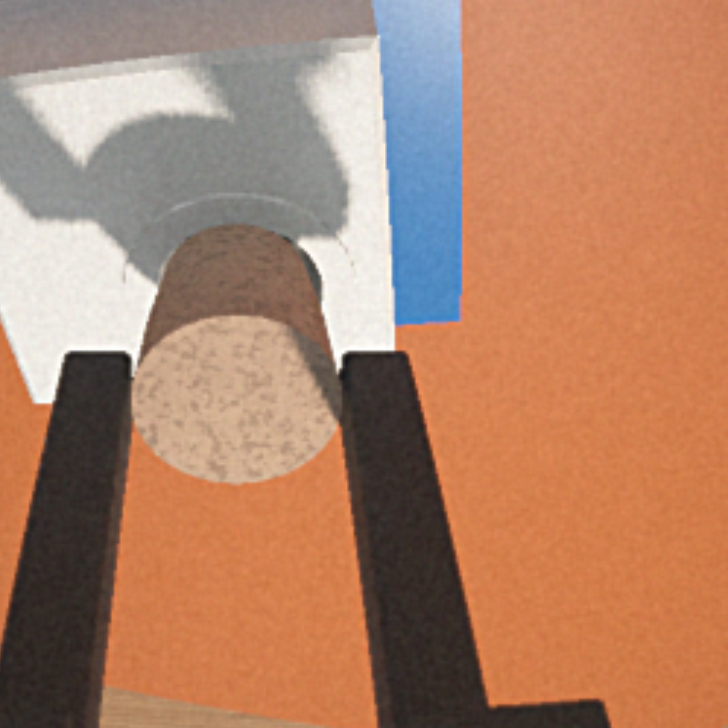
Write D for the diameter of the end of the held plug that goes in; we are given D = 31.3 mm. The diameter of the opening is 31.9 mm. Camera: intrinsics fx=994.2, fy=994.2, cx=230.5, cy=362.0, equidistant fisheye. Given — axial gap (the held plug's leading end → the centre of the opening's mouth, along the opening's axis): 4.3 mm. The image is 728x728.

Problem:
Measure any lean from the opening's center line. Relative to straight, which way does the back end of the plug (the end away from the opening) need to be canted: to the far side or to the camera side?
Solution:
Far side
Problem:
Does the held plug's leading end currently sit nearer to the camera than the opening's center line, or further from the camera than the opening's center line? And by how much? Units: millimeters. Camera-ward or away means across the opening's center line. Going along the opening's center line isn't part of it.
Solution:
nearer, 4.5 mm
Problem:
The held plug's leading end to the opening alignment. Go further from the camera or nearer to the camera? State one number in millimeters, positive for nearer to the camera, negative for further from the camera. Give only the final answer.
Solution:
-4.5
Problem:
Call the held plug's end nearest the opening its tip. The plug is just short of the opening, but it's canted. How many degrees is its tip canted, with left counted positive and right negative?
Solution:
+2°
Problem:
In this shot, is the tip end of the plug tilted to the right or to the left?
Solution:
It's tilted to the left.
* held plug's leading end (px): [235, 288]
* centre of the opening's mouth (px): [240, 291]
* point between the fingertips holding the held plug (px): [236, 375]
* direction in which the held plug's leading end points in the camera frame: [0.00, -0.58, 0.81]
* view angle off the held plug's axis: 31°
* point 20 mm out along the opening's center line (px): [235, 365]
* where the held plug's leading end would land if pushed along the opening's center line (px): [236, 273]
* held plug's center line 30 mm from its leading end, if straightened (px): [227, 407]
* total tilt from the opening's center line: 10°
